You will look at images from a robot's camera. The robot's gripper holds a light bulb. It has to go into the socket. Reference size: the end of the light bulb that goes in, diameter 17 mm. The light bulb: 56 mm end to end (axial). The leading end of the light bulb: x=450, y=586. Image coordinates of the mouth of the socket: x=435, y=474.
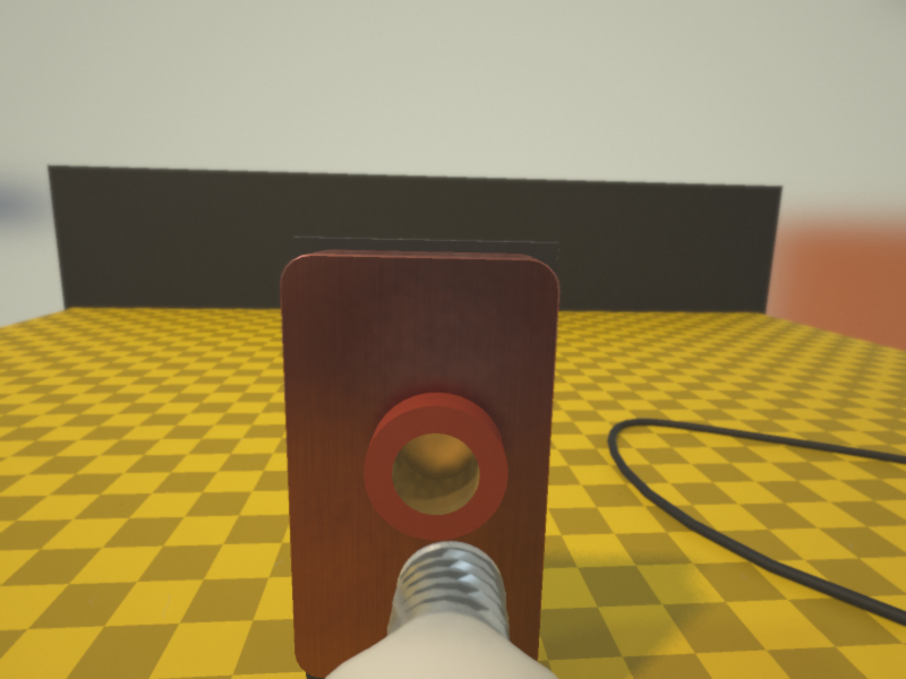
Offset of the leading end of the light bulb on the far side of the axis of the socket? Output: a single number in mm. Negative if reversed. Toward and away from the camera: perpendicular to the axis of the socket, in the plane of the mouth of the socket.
3.6
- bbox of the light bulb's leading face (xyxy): [401, 542, 499, 629]
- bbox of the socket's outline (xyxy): [392, 433, 479, 514]
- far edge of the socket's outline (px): x=434, y=514
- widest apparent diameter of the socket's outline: 87 px
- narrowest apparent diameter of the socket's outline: 81 px
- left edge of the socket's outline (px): x=392, y=473
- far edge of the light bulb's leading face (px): x=448, y=629
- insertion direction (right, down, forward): [0.00, -0.20, 0.98]
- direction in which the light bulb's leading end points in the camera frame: [0.02, -0.21, 0.98]
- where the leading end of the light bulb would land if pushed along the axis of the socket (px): x=451, y=491
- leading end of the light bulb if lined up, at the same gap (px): x=429, y=565
